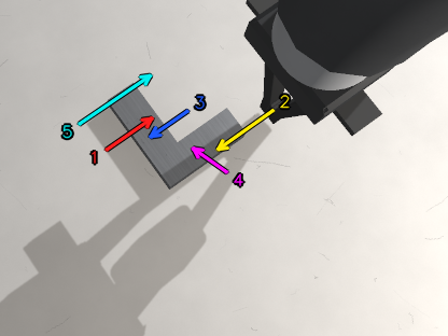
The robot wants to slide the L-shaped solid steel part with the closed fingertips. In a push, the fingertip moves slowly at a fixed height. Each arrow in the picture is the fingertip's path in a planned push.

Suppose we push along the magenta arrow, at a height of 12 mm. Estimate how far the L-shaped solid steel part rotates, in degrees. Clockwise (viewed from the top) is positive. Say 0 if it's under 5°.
0
